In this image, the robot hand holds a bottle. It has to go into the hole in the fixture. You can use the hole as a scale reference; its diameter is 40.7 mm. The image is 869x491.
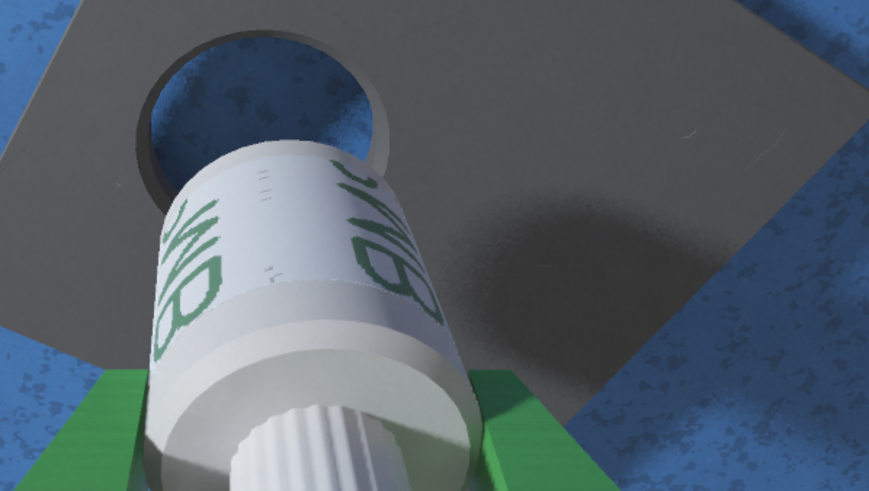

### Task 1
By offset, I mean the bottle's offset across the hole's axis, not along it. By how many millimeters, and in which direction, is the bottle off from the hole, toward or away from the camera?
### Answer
3 mm away from the camera
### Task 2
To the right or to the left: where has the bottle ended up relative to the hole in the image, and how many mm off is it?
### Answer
To the right, 2 mm
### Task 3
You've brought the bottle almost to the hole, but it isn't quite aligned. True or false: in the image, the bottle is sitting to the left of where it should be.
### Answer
False
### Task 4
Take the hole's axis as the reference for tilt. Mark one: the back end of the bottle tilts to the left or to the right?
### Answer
right
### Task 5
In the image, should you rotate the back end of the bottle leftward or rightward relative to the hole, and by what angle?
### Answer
Leftward, 2°
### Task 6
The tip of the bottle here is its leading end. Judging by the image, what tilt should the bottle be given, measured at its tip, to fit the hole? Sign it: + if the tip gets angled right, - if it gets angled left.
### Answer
2°
